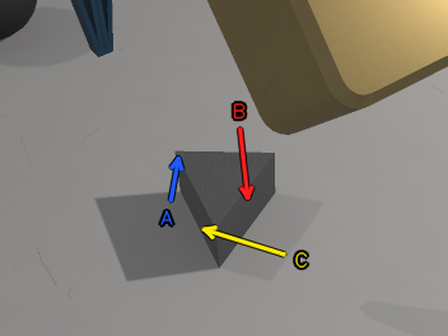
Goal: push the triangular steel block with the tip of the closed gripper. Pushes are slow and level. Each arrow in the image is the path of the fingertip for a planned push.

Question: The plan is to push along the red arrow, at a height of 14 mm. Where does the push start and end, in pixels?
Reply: From (240, 128) to (247, 197)

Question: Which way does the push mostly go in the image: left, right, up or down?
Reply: down

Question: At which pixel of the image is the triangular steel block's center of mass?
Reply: (223, 196)

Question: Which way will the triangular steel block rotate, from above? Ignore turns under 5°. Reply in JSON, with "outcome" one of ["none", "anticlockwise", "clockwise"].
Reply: {"outcome": "clockwise"}
